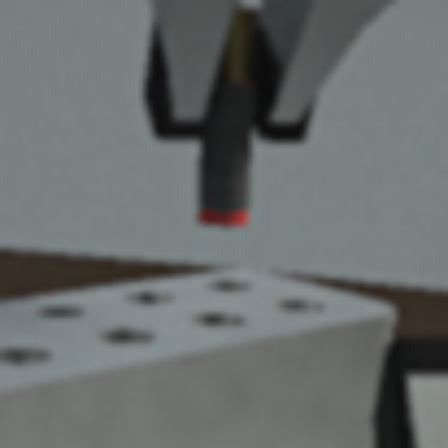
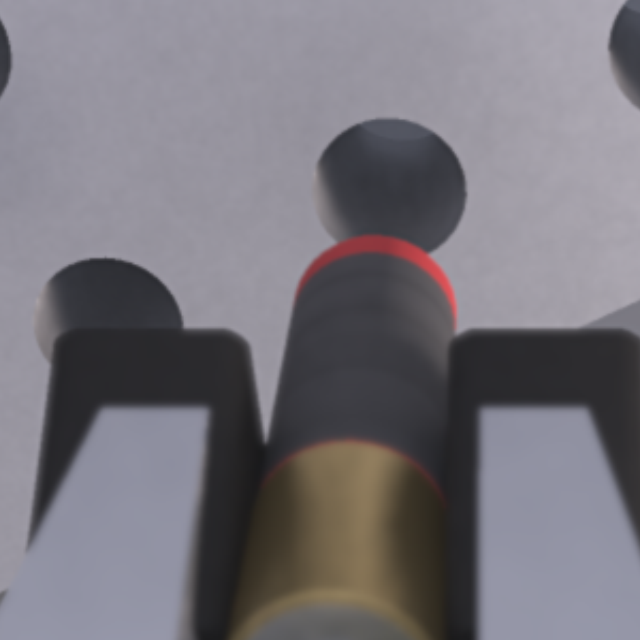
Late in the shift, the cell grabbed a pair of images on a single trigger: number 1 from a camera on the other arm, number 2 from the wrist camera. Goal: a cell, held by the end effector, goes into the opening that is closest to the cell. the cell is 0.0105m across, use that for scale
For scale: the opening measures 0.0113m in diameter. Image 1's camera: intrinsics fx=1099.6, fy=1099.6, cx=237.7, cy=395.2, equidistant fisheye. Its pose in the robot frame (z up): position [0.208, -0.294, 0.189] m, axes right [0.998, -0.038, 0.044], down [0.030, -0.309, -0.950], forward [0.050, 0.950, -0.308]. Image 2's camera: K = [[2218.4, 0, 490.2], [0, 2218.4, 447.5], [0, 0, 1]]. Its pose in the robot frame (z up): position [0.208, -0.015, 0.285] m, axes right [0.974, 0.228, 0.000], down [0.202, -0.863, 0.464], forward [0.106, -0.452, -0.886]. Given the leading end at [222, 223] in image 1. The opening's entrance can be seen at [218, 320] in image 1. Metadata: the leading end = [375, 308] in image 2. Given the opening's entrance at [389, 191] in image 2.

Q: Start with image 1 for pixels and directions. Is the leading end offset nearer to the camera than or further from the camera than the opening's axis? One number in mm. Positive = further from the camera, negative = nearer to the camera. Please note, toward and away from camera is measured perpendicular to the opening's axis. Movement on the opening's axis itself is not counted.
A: 0
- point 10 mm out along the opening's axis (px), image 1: [220, 272]
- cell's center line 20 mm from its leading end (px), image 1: [226, 125]
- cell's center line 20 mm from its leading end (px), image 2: [359, 452]
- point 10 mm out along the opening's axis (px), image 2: [383, 244]
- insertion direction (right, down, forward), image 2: [0.00, -0.46, 0.89]
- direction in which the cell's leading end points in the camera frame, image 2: [0.00, -0.46, 0.89]
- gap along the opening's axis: 20 mm
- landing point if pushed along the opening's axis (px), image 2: [388, 195]
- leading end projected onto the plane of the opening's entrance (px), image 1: [218, 320]
